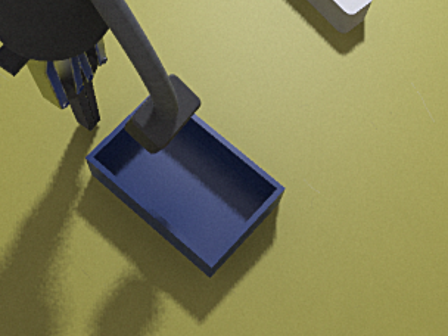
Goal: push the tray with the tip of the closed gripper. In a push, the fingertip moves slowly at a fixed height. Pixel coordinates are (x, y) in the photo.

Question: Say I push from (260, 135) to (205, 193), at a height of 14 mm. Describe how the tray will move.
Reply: It slides, and turns clockwise by about 15° (seen from above).
